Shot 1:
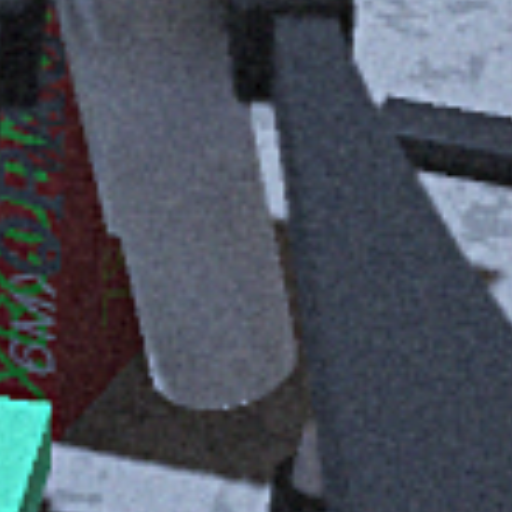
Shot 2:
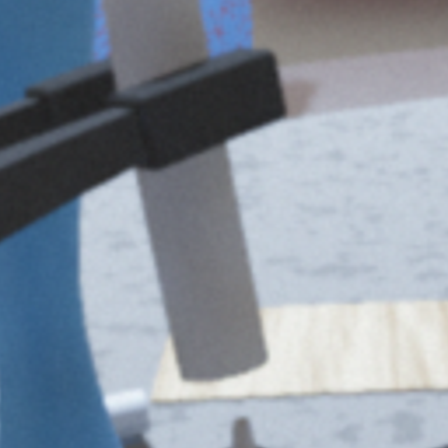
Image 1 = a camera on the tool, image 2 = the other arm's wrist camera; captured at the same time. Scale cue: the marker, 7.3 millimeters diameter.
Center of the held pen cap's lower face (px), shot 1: [224, 364]
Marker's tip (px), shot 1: [318, 428]
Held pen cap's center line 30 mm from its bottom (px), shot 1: [152, 21]
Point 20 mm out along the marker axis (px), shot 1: [338, 200]
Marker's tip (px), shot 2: [241, 421]
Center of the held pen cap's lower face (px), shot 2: [225, 370]
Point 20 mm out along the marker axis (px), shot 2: [229, 260]
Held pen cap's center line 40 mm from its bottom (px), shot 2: [159, 48]
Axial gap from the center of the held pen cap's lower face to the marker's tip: 3.4 mm
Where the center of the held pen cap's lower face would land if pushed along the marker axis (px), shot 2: [227, 395]
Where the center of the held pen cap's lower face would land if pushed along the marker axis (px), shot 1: [222, 400]
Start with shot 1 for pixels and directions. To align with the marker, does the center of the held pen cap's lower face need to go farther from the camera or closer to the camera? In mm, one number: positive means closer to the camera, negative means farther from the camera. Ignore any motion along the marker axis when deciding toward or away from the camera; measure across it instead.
2.2
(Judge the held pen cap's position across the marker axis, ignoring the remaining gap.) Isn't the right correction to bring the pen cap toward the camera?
Yes
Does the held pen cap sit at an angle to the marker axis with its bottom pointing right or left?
Right
